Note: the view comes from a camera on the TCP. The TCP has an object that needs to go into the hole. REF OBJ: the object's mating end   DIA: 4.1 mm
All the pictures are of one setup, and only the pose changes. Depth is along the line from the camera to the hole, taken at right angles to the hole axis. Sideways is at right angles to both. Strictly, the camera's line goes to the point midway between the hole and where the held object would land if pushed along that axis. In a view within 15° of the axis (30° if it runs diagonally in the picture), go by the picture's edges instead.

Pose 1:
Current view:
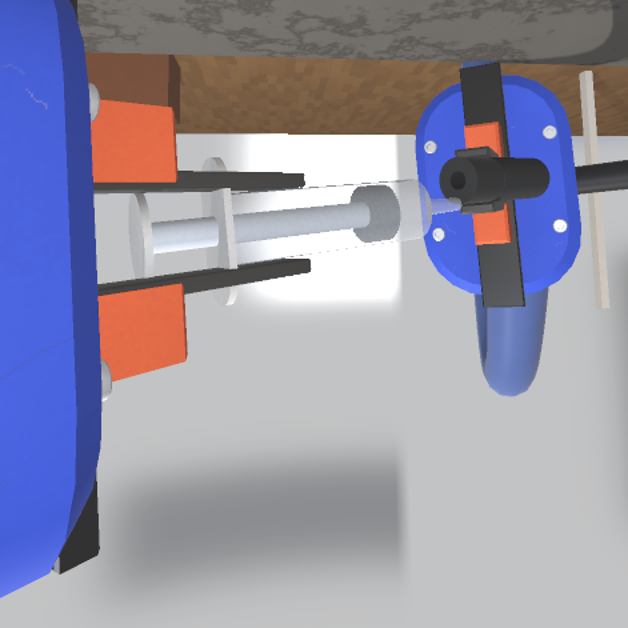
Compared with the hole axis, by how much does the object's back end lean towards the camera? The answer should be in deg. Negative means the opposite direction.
-12
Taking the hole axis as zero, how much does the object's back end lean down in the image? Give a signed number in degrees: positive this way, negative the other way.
2
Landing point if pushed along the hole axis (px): [459, 203]

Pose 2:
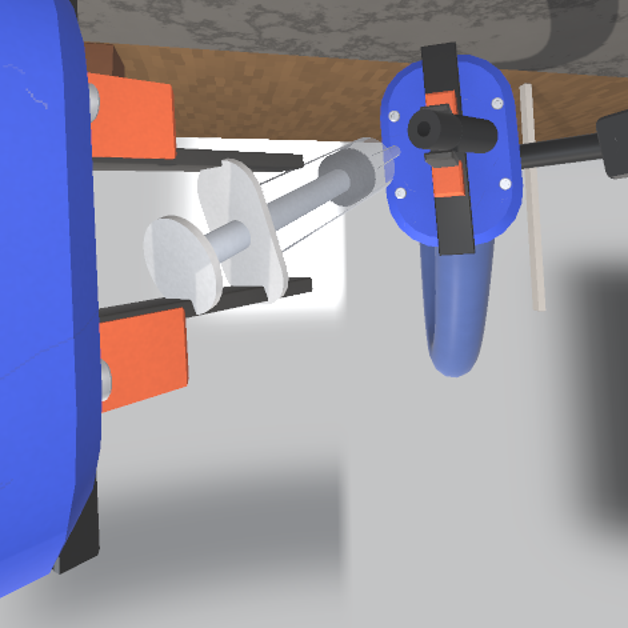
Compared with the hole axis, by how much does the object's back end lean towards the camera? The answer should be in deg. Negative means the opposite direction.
11
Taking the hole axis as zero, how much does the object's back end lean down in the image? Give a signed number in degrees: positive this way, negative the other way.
16
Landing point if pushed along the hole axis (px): [426, 153]

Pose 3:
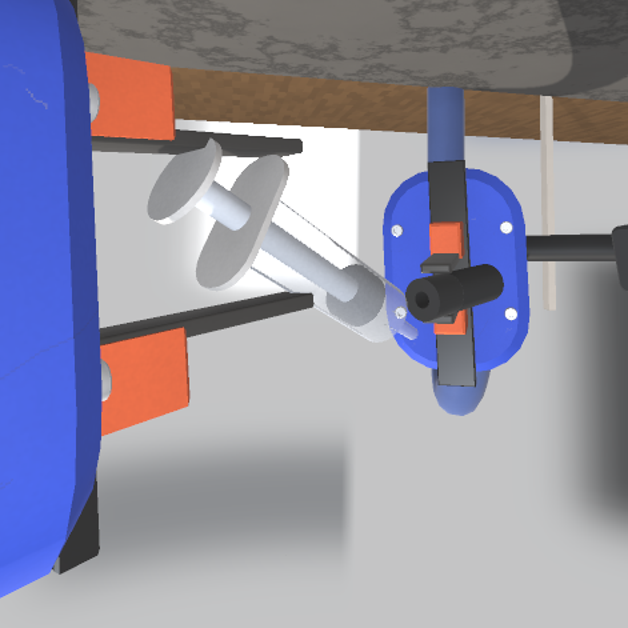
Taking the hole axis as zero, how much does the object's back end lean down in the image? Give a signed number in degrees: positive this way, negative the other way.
-30
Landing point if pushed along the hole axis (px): [436, 325]

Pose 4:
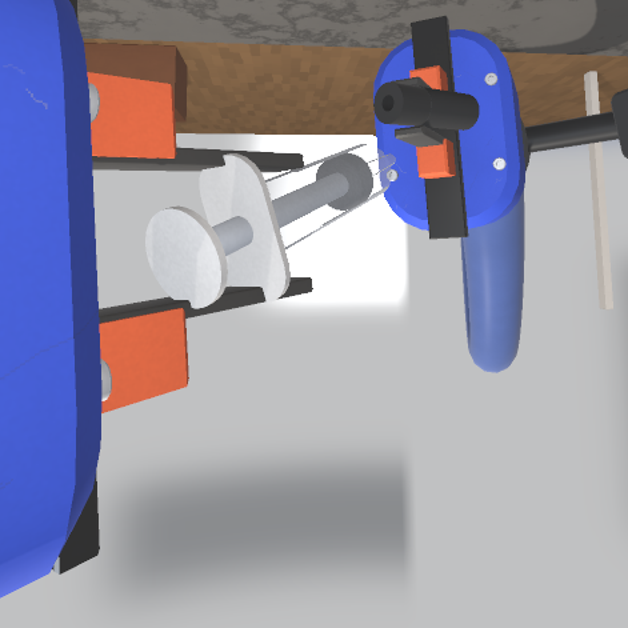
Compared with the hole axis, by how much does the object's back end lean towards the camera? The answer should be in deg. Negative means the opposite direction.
19
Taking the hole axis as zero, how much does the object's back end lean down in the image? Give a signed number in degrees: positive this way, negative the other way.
12
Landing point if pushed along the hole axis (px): [396, 159]

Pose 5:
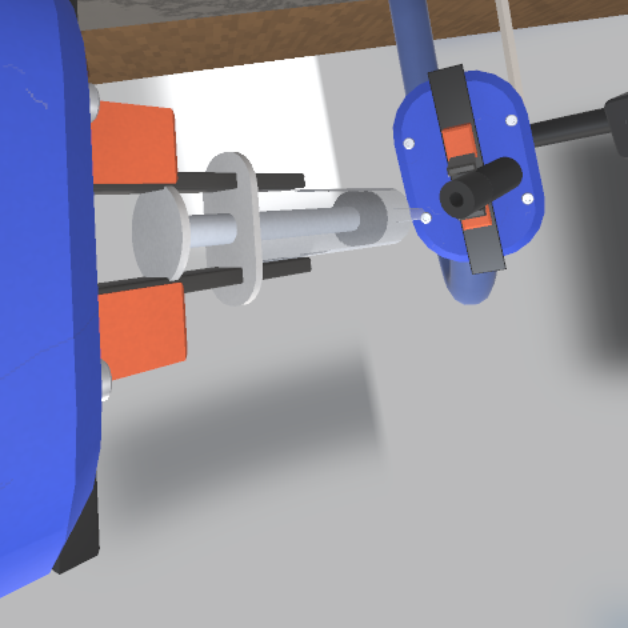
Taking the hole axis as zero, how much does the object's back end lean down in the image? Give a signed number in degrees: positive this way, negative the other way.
-13
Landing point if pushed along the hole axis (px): [459, 193]

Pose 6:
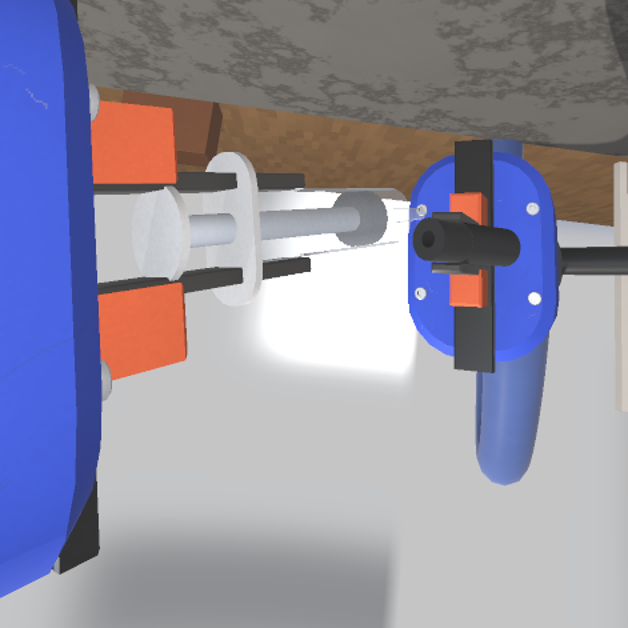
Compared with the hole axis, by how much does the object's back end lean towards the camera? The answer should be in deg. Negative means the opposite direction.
9
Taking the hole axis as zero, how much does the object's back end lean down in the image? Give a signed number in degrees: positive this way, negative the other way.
8
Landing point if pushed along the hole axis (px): [433, 215]

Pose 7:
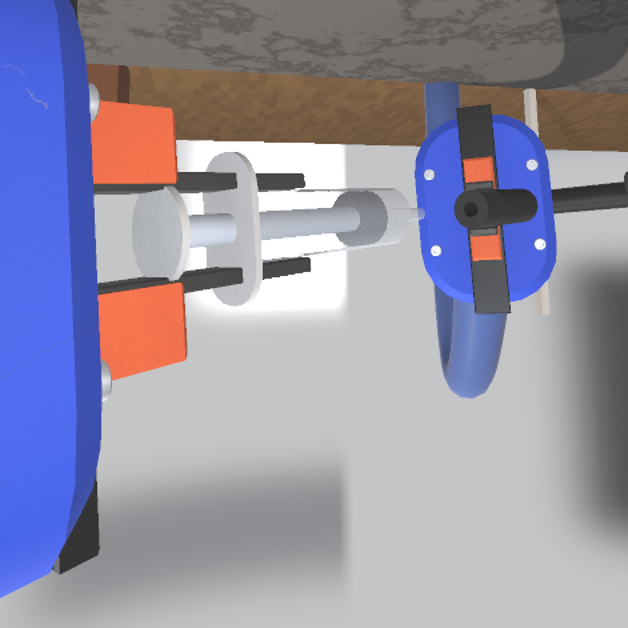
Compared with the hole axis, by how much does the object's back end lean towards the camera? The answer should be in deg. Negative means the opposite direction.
0
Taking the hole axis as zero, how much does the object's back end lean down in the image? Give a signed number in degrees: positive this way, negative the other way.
0
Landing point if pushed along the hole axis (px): [470, 209]

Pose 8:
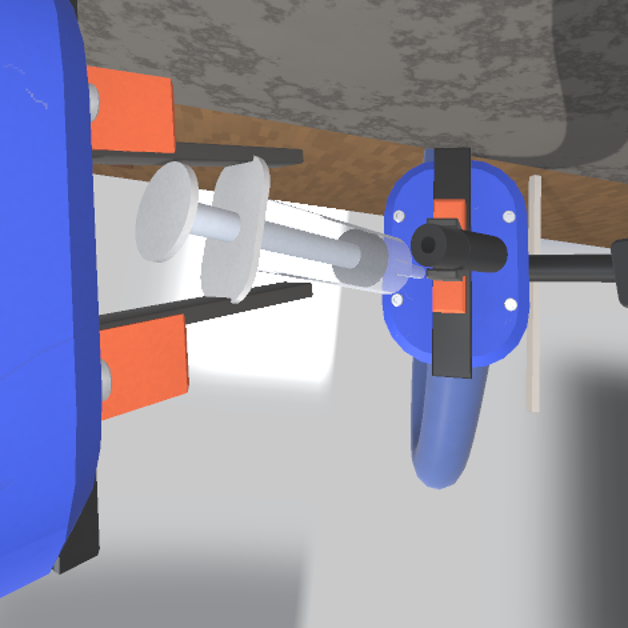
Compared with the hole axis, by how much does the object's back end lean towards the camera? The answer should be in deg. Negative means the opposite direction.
0
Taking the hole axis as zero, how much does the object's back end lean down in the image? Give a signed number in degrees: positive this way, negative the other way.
-5
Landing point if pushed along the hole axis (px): [427, 273]
